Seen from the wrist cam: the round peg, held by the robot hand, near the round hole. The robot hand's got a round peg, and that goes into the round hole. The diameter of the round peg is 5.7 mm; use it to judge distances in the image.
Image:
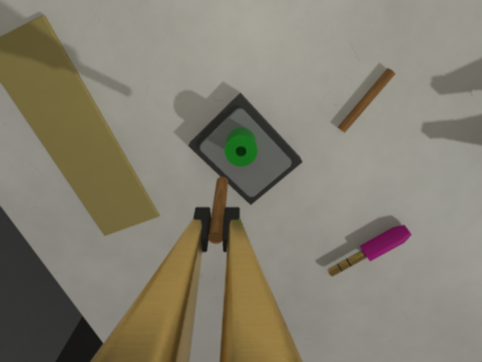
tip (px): x=222, y=181
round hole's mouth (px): x=241, y=151
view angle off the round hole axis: 18.4°
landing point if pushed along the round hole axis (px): x=225, y=164
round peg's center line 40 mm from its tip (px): x=216, y=233
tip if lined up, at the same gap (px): x=240, y=167
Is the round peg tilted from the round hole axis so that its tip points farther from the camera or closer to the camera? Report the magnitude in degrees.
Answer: closer, 5.7°
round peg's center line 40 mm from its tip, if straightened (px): x=215, y=225
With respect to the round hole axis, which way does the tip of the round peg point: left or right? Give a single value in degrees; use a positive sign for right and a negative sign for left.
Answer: -0.8
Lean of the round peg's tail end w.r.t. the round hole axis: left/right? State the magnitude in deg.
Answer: right, 0.8°
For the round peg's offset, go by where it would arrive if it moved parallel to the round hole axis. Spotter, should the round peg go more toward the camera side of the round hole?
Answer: Yes
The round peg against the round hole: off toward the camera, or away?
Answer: away
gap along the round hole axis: 24.1 mm
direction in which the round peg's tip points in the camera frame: [0.01, -0.49, 0.87]
